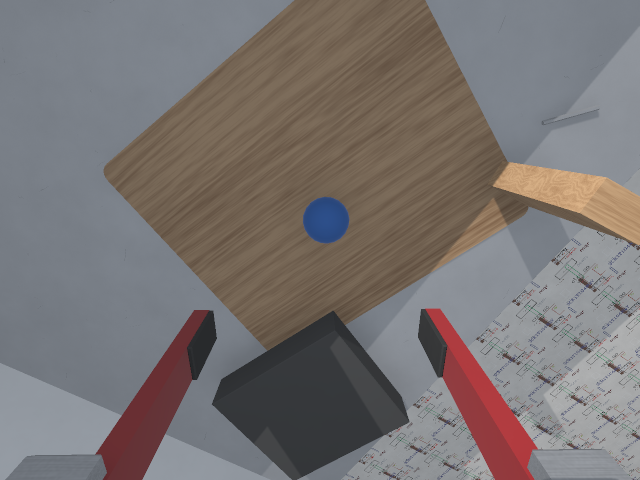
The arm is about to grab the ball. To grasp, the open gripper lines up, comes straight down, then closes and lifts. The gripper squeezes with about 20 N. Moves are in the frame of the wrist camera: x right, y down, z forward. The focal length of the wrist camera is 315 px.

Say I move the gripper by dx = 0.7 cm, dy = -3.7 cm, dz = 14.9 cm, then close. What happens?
It slips out of the fingers as they lift.

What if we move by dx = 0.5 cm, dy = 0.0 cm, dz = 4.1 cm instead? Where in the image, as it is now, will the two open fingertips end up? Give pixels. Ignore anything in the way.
(247, 305) and (405, 304)

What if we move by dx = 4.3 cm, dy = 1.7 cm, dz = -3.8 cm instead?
(309, 411) and (589, 408)

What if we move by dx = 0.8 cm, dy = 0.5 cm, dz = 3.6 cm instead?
(251, 315) and (413, 314)

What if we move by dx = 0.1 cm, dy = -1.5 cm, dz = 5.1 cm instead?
(244, 277) and (393, 276)
